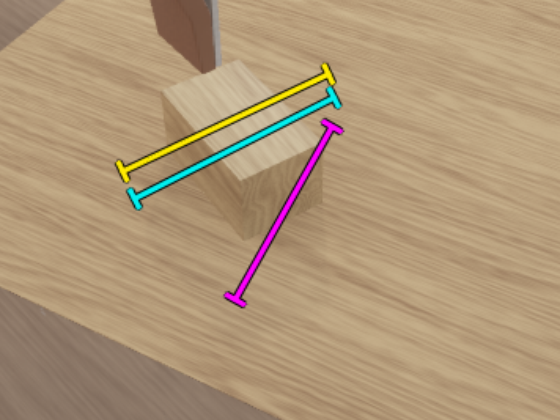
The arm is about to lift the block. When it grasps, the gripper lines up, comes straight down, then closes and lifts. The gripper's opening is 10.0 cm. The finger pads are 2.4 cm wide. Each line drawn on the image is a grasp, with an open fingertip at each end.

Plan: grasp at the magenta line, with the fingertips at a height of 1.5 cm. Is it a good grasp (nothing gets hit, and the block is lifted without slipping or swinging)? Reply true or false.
false
